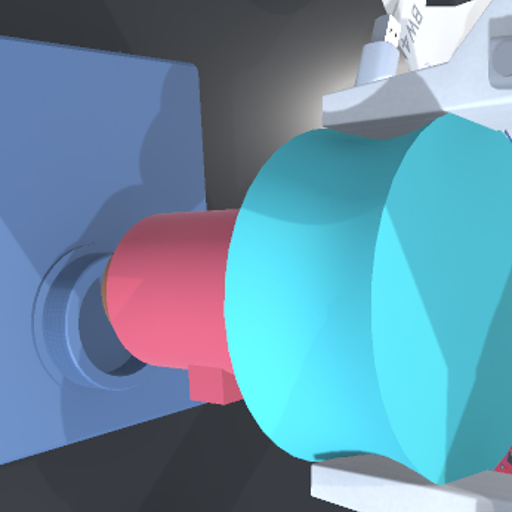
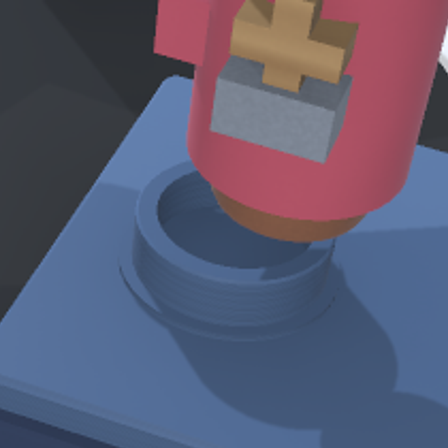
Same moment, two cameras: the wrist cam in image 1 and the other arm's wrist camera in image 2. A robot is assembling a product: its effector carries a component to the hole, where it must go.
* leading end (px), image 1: [144, 289]
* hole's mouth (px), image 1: [124, 321]
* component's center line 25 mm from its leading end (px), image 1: [229, 291]
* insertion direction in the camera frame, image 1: [-0.78, -0.01, 0.63]
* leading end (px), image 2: [289, 192]
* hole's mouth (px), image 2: [237, 216]
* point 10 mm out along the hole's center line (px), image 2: [246, 160]
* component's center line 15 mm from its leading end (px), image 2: [307, 103]
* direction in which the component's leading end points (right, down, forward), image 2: [-0.11, 0.65, 0.75]
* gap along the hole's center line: 7.0 mm
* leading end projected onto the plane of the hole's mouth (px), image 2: [282, 231]
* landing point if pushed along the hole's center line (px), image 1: [122, 288]

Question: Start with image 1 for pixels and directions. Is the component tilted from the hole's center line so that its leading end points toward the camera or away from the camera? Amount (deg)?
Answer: 0°

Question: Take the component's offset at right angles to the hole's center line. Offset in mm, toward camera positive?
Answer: 0.9 mm

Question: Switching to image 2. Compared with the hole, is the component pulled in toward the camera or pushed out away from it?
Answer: Pulled in
